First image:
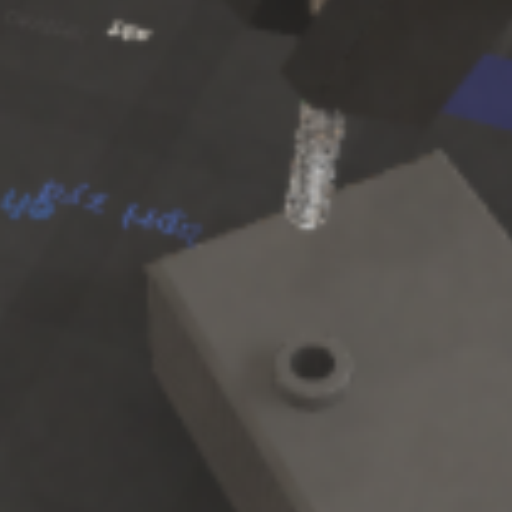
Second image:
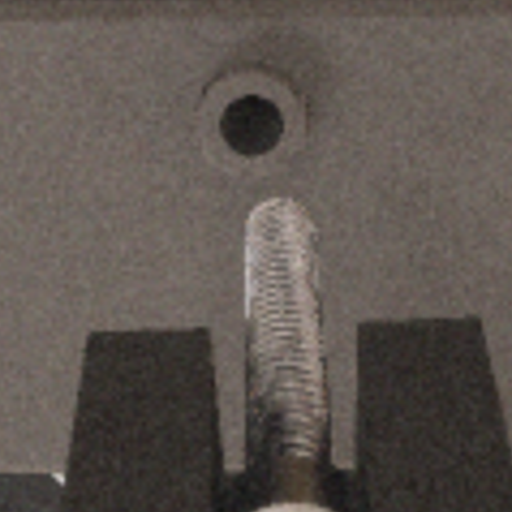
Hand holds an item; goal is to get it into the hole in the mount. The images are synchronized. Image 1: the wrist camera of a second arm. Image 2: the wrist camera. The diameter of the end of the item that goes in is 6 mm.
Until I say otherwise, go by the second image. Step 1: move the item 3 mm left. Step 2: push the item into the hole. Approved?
Not yet. Swing the item's tail end 7° towards the camera, pivoting on its leading end. Then make that move, and slide it straight in.
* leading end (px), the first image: (306, 215)
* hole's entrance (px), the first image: (312, 362)
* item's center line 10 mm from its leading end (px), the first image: (315, 163)
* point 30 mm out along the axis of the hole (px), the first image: (315, 228)
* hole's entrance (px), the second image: (251, 125)
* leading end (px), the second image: (280, 227)
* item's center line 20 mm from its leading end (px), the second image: (285, 358)
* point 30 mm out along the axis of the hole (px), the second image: (250, 228)
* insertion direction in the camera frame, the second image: [-0.02, -0.21, 0.98]
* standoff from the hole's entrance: 30 mm
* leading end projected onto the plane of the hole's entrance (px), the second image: (276, 124)
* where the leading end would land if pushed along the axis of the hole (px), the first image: (303, 351)
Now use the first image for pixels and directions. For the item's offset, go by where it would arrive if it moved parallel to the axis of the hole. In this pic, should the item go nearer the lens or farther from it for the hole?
Nearer
